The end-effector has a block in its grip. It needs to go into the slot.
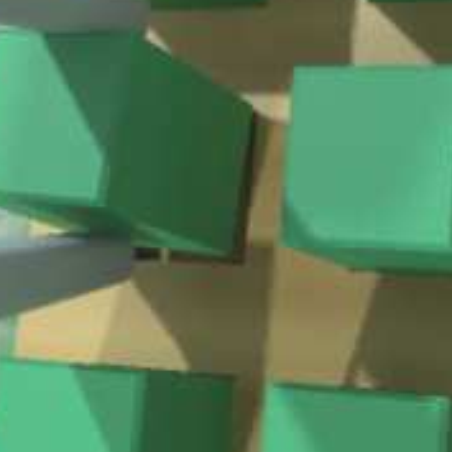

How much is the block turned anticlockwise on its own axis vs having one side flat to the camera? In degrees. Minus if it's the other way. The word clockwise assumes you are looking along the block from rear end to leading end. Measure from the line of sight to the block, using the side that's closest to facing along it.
18

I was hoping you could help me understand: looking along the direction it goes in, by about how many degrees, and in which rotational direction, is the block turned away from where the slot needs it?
3° clockwise

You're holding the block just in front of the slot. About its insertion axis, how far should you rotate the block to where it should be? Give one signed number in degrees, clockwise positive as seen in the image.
-3°

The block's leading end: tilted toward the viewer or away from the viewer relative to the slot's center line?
toward

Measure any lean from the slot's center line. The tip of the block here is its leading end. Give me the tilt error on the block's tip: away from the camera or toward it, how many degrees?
Toward the camera, 3°

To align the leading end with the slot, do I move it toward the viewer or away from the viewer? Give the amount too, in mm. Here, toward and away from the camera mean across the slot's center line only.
toward, 1 mm

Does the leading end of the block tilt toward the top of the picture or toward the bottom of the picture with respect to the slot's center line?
down

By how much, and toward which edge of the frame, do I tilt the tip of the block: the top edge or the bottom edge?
2° toward the top edge
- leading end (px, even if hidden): (177, 175)
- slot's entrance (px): (180, 184)
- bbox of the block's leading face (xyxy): [106, 105, 250, 250]
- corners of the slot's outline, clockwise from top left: (121, 109), (258, 109), (244, 265), (104, 258)
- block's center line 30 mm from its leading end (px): (62, 122)
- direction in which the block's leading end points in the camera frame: [0.45, 0.26, 0.85]
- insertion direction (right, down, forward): [0.42, 0.22, 0.88]

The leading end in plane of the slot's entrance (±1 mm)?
yes
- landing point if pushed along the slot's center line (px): (180, 176)
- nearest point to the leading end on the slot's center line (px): (177, 183)
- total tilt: 3 degrees
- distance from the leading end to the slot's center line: 1 mm
